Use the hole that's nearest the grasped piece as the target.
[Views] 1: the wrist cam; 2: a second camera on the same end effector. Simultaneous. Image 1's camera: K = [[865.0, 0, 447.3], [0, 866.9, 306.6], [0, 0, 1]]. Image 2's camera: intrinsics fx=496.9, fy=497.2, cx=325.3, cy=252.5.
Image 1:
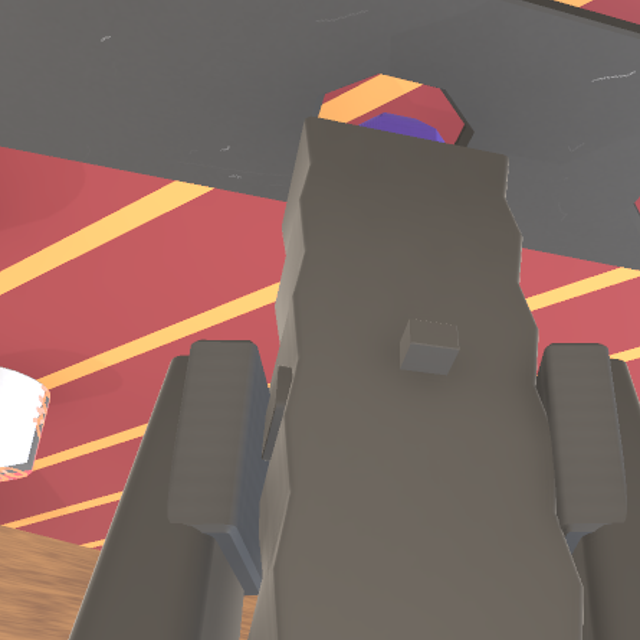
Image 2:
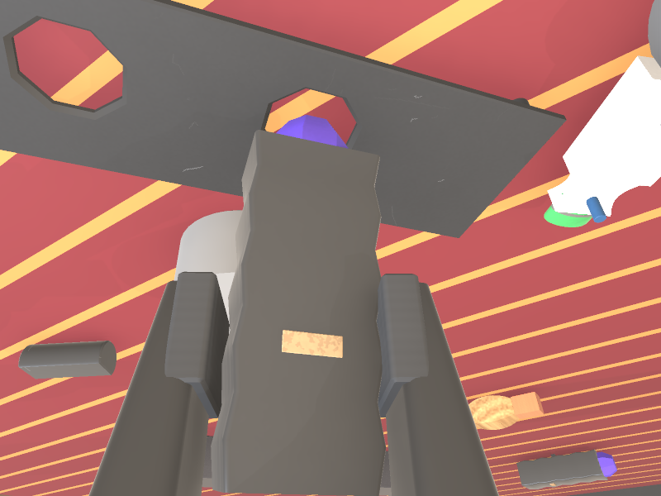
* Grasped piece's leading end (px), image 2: [309, 131]
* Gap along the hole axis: 1 mm
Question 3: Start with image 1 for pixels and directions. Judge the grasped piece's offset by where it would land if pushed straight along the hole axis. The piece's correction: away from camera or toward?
Toward the camera.
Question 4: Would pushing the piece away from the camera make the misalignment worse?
Yes
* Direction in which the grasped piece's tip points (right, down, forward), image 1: [-0.07, -0.75, 0.65]
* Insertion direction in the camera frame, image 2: [-0.03, -0.82, 0.58]
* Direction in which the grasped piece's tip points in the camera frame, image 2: [0.03, -0.91, 0.42]
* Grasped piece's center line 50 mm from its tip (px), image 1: [403, 511]
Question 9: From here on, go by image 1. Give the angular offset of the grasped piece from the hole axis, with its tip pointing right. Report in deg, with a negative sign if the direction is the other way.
-3
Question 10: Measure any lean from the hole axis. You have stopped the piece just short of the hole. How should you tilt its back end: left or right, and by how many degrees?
Left, 3°
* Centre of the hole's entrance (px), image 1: [389, 136]
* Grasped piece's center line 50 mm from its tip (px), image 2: [297, 382]
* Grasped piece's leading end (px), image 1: [390, 146]
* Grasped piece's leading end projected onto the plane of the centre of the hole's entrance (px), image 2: [309, 128]
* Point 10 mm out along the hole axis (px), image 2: [311, 165]
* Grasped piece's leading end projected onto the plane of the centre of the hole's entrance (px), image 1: [390, 139]
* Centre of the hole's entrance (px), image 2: [310, 130]
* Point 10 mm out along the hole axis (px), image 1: [386, 200]
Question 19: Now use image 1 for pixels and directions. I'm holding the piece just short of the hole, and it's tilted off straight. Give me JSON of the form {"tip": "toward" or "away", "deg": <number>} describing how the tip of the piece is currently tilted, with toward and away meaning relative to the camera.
{"tip": "away", "deg": 11}
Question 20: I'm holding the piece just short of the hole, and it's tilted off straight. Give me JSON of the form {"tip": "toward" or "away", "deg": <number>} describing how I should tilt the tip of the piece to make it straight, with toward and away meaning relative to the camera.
{"tip": "toward", "deg": 11}
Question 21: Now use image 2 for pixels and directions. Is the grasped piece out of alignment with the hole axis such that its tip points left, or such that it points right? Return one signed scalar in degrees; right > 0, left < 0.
3
